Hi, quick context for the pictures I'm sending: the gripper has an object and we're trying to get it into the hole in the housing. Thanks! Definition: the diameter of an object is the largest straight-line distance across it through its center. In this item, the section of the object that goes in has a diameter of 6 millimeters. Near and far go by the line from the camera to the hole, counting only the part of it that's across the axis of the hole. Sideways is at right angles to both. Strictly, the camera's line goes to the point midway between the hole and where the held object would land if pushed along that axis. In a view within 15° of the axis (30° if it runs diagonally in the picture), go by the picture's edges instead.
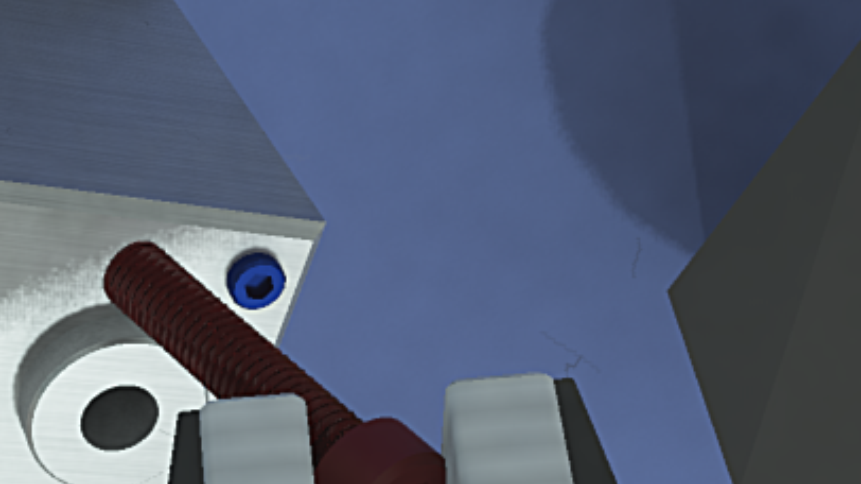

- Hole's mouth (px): [119, 418]
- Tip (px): [132, 271]
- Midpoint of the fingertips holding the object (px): [374, 455]
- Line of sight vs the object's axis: 47 degrees
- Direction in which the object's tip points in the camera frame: [-0.54, -0.49, 0.68]
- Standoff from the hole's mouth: 2.0 mm
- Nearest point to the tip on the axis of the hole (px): [125, 432]
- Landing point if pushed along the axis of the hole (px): [125, 257]
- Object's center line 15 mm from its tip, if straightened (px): [185, 378]
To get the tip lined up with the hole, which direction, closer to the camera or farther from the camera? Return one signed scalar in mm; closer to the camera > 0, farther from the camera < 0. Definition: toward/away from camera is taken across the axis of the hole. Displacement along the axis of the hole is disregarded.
-15.0
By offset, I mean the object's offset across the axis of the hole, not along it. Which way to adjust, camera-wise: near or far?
Far.
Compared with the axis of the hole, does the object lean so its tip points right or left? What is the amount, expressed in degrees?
16 degrees left
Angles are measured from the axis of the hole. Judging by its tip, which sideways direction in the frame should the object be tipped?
Right
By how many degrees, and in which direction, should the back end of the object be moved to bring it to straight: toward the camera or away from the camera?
9°, toward the camera
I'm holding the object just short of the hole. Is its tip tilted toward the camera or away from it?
Toward the camera.
